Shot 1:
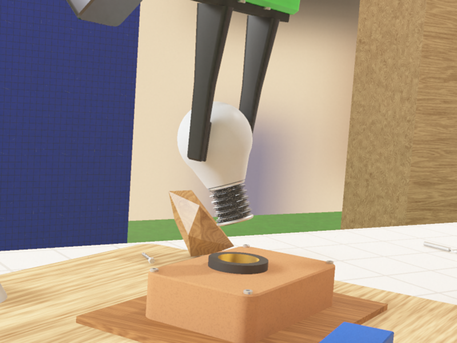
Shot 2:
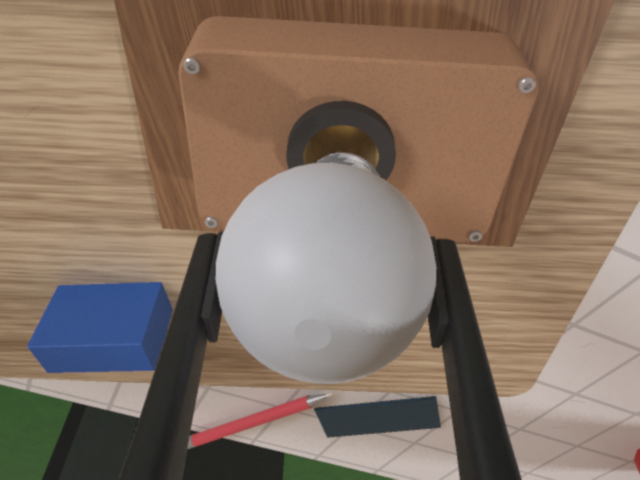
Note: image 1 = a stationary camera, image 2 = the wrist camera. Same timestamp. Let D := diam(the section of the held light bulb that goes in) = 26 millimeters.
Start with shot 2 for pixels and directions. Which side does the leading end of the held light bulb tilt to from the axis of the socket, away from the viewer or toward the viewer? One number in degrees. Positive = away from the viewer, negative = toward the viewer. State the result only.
18
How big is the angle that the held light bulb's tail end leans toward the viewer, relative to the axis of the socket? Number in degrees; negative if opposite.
18
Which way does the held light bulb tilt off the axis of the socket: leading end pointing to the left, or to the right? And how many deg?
Right, 4°
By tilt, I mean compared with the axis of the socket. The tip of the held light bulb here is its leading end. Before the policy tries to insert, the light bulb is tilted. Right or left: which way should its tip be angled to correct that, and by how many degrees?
Left, 4 degrees
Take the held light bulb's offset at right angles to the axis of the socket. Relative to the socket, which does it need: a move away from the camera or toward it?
away
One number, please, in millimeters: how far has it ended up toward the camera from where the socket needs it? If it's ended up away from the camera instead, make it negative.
+4.4 mm
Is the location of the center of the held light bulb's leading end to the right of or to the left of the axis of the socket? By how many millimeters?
Right, 0.6 mm
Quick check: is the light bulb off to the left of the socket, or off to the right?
It's off to the right.
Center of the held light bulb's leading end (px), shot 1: (235, 221)
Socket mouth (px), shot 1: (238, 258)
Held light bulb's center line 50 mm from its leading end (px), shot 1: (217, 148)
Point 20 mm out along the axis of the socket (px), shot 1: (240, 228)
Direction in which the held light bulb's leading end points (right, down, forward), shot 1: [0.24, 0.97, 0.03]
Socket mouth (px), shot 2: (340, 158)
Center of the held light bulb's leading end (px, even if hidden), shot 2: (343, 189)
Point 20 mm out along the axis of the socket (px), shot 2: (341, 192)
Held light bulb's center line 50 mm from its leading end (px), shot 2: (328, 259)
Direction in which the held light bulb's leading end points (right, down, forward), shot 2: [0.11, -0.42, 0.90]
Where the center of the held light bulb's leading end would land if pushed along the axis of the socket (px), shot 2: (342, 148)
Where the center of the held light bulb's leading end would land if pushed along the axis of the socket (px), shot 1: (233, 257)
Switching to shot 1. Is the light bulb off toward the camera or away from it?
away
